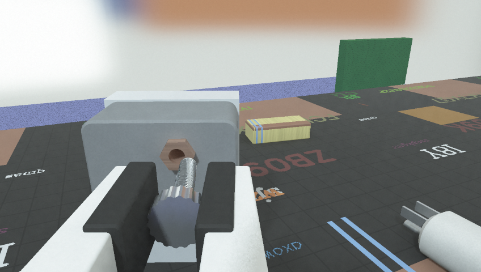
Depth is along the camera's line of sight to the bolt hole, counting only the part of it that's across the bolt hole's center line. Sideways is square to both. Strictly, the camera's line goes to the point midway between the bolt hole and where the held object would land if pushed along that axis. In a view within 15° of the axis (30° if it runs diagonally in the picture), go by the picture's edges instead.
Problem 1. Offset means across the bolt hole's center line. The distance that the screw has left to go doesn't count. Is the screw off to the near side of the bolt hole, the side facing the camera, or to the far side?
near
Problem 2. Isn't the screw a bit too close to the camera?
Yes
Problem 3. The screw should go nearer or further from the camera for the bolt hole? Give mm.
Further, 5 mm.
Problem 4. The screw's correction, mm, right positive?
-5 mm
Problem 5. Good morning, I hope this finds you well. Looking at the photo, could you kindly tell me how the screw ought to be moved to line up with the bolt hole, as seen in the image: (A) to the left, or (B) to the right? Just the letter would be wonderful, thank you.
A
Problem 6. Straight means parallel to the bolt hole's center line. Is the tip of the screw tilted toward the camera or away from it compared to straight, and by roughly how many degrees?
Away from the camera, 4°
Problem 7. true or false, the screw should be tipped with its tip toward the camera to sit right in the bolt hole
true
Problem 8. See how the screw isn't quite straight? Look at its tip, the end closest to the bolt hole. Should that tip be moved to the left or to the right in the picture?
Right
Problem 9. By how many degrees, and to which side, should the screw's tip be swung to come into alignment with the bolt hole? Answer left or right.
2 degrees, right
